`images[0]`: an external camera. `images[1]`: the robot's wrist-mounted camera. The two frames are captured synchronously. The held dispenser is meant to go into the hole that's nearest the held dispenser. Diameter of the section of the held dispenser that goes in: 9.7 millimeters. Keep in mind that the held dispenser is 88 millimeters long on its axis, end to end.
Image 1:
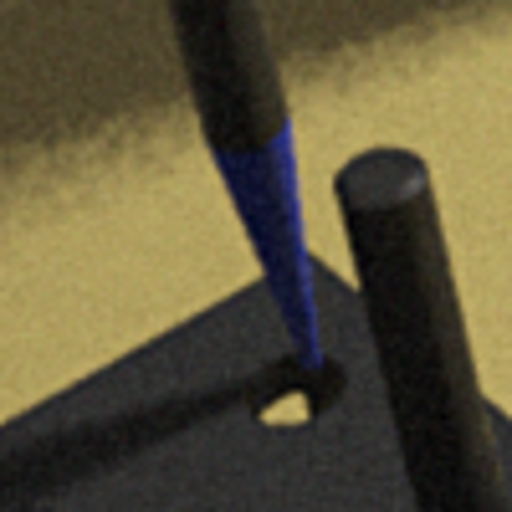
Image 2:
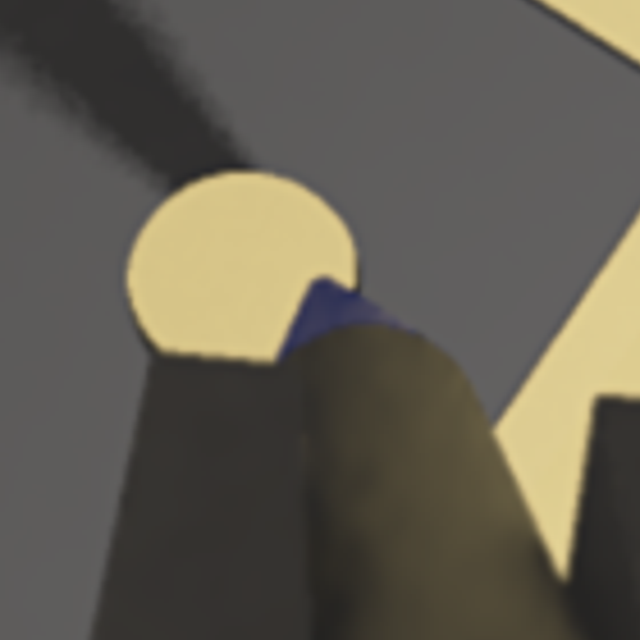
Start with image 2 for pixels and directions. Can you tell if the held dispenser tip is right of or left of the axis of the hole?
Right
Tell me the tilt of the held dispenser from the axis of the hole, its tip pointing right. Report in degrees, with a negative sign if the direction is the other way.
0
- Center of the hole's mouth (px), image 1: [295, 387]
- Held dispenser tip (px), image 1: [311, 363]
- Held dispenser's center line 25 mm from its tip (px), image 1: [266, 199]
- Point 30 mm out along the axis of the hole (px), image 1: [239, 188]
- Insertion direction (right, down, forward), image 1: [0.06, 0.77, 0.63]
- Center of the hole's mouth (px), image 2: [244, 288]
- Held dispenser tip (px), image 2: [323, 293]
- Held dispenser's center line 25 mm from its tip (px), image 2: [352, 388]
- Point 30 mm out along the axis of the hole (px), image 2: [264, 404]
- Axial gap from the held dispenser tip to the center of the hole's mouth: 0.1 mm
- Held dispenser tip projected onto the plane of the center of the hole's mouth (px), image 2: [323, 293]
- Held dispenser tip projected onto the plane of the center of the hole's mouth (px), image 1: [312, 364]
